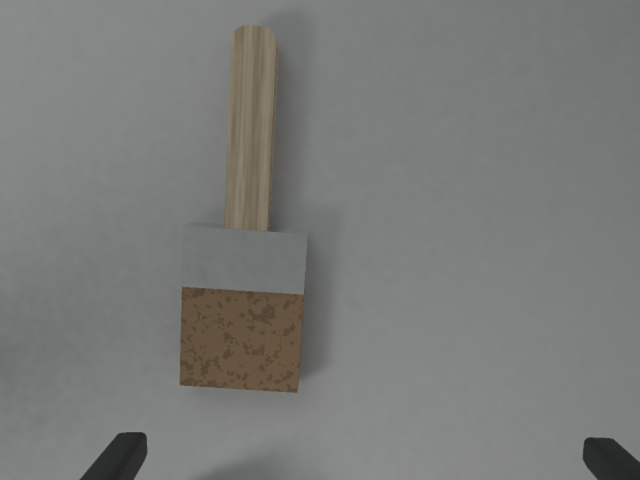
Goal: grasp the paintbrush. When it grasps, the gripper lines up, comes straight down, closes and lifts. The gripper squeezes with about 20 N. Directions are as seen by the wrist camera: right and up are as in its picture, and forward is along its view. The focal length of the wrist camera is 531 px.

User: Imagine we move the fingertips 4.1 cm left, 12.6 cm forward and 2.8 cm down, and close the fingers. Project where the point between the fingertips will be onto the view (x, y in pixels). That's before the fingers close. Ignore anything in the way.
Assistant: (251, 401)

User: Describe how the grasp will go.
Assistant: The fingers miss it, and close on air.
